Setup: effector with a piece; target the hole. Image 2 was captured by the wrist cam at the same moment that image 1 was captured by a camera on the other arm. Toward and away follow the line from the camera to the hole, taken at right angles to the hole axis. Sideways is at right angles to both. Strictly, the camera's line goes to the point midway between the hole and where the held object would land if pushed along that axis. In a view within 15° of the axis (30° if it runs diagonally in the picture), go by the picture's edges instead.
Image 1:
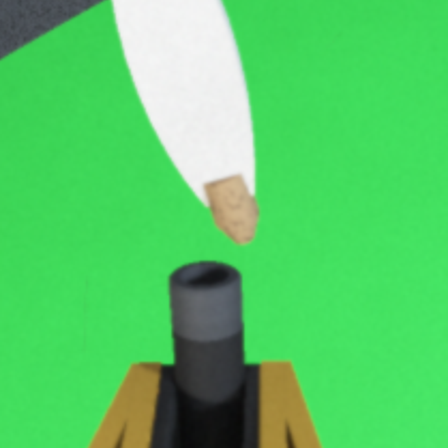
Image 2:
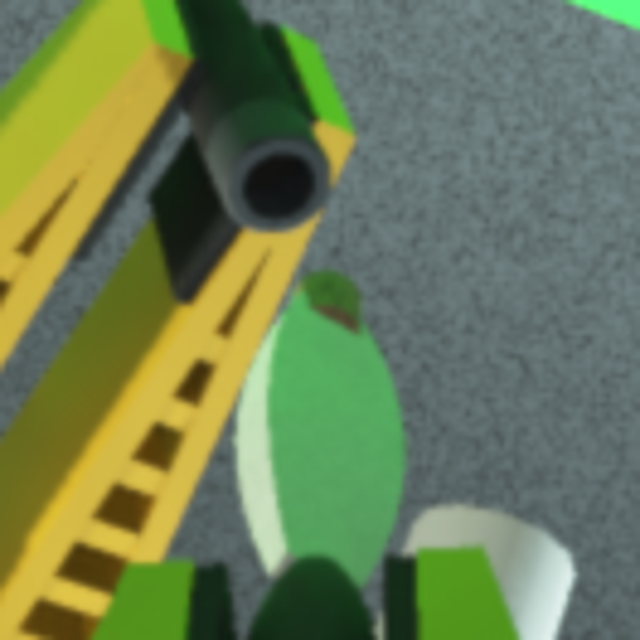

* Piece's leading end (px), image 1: (244, 239)
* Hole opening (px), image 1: (204, 274)
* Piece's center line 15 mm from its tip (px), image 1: (204, 117)
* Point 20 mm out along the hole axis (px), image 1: (197, 109)
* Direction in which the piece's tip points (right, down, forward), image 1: [0.26, 0.86, 0.44]
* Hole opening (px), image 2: (279, 186)
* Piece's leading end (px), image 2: (327, 282)
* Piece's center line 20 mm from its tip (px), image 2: (321, 419)
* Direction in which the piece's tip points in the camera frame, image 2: [-0.02, -0.42, 0.91]
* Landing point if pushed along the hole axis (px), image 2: (309, 245)
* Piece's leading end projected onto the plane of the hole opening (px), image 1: (246, 287)
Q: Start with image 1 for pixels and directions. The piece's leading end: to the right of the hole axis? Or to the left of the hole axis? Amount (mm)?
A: 5 mm right
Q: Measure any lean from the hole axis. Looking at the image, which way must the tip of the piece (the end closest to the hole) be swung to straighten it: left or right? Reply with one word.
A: left
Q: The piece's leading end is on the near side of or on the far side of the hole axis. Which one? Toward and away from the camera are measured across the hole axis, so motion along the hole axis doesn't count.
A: Near side
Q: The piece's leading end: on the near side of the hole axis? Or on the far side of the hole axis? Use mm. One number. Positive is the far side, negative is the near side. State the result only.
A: -4
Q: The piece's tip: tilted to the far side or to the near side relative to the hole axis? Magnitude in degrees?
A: 5° to the far side
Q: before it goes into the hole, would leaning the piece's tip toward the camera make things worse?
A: no
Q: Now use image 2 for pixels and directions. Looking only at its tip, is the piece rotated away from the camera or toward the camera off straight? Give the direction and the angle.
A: Away from the camera, 9°
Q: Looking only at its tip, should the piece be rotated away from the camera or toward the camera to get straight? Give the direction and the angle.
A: Toward the camera, 9°
